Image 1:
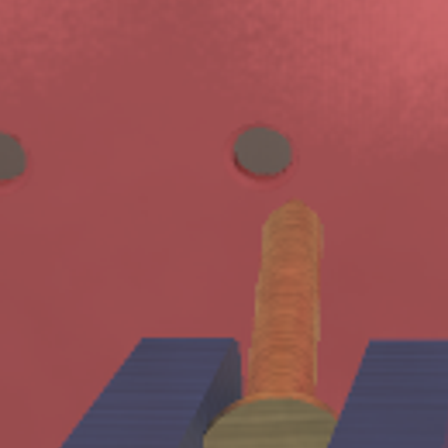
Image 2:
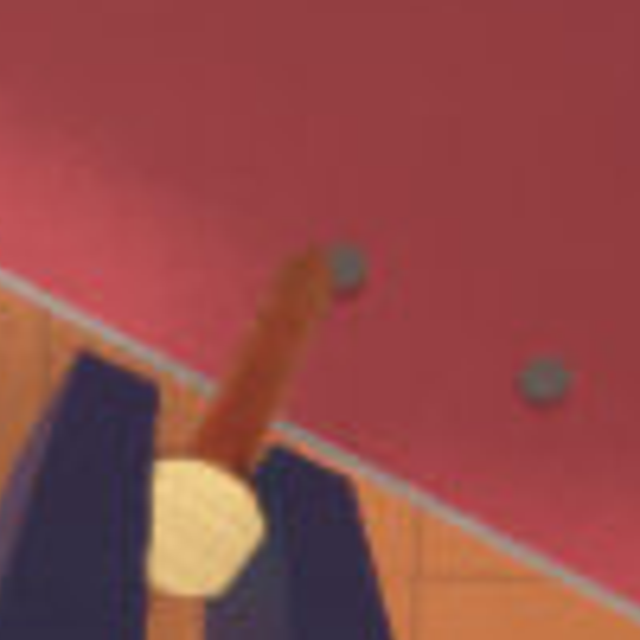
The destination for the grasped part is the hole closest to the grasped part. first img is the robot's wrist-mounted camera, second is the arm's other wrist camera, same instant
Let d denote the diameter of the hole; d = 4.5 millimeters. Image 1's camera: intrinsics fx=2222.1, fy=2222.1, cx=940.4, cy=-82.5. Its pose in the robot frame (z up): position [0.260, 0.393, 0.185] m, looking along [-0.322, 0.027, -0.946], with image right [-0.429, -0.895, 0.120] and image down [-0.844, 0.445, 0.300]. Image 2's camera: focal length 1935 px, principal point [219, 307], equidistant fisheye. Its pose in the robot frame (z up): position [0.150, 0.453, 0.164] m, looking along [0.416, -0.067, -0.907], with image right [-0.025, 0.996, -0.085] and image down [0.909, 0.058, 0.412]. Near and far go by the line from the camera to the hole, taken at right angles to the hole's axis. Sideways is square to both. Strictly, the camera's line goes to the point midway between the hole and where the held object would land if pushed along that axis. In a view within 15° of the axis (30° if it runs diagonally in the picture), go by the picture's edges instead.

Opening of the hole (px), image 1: [260, 157]
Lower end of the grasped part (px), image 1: [295, 201]
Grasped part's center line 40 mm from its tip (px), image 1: [277, 440]
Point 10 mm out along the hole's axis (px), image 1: [237, 213]
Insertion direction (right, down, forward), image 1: [-0.12, -0.30, 0.95]
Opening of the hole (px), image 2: [340, 272]
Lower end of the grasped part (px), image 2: [321, 246]
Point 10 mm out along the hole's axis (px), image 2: [336, 325]
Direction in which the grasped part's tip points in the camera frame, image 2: [0.23, -0.40, 0.89]
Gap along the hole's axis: 3 mm
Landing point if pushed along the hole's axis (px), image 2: [323, 232]
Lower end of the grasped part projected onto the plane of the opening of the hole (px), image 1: [301, 184]
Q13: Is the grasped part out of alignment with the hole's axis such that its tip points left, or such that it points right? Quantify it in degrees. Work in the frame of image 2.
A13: Right, 8°
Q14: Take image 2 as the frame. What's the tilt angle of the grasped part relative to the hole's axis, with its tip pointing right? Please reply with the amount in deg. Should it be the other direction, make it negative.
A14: +8
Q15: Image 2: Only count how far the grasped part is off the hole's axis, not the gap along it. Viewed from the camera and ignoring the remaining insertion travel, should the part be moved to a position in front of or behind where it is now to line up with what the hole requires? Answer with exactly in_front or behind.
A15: behind
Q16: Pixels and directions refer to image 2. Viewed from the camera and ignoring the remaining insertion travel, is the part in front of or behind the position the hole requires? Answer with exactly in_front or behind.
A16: in_front
